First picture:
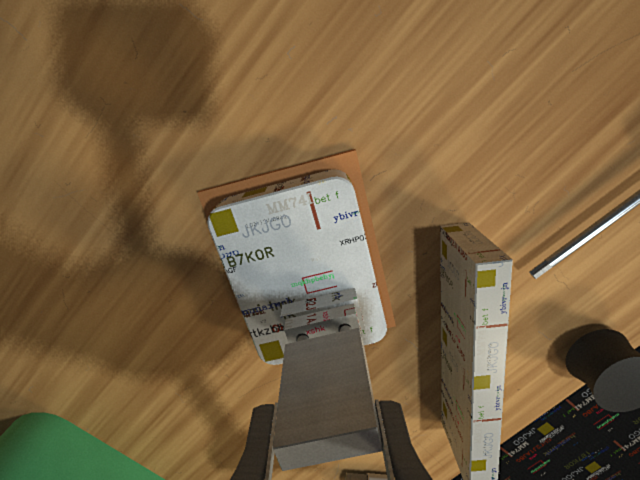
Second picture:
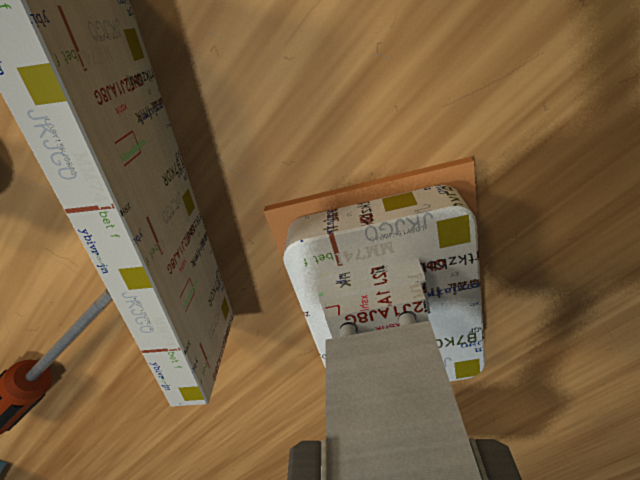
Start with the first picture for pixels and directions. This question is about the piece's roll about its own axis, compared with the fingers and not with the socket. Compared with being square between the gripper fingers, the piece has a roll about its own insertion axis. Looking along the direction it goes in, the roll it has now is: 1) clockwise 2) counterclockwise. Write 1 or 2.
2
